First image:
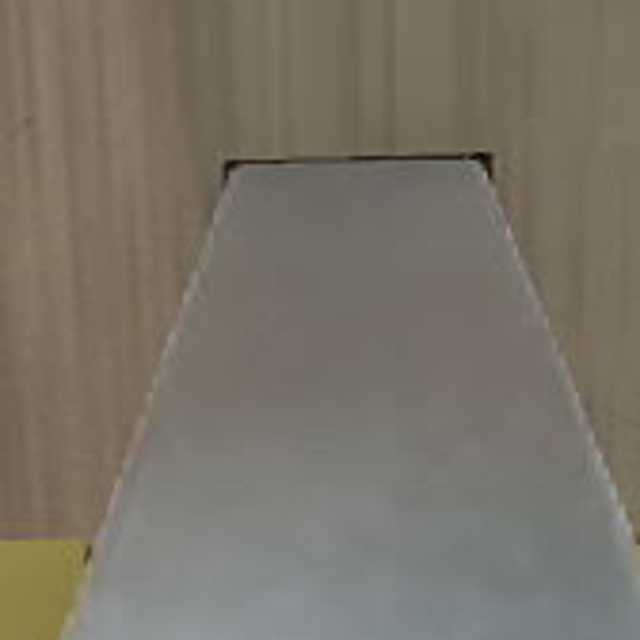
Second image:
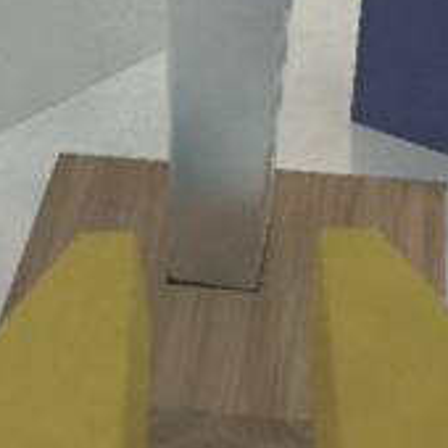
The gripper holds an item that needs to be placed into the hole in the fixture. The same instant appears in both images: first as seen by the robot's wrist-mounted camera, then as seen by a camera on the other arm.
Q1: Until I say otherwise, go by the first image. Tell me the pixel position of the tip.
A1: (359, 293)
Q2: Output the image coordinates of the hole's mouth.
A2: (360, 295)
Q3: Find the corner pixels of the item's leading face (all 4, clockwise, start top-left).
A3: (226, 164), (487, 158), (485, 417), (236, 422)
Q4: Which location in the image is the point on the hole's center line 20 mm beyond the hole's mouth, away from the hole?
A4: (383, 344)
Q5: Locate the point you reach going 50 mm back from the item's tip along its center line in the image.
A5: (361, 448)
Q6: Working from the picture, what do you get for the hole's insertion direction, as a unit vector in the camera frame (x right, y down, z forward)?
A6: [-0.07, -0.40, 0.92]
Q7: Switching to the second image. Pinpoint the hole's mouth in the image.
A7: (219, 253)
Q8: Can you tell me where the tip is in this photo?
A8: (219, 251)
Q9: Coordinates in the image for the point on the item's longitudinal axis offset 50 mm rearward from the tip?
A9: (229, 70)
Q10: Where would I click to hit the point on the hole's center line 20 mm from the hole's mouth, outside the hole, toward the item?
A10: (215, 189)
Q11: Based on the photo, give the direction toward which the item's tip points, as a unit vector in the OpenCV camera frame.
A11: [-0.03, 0.57, 0.82]
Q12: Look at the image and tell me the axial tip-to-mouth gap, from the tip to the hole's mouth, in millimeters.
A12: 1 mm
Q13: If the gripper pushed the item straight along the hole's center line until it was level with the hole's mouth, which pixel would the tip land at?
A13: (219, 254)
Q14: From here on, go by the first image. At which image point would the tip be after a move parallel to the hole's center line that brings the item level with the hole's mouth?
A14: (358, 291)
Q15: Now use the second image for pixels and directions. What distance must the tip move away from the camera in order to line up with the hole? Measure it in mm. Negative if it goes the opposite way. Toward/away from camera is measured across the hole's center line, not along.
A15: 0
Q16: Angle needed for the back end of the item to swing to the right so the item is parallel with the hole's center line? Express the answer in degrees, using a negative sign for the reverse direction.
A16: -4.4
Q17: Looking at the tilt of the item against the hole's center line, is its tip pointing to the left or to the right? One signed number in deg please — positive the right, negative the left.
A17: -4.4
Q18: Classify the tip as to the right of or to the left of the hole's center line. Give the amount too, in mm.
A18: 0 mm
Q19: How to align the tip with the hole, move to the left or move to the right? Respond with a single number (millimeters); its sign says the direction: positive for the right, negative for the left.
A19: 0
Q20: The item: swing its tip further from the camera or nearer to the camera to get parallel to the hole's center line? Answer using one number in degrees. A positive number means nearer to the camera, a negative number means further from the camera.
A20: 0.6
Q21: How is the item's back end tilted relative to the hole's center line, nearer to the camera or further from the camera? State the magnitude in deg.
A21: Nearer, 0.6°
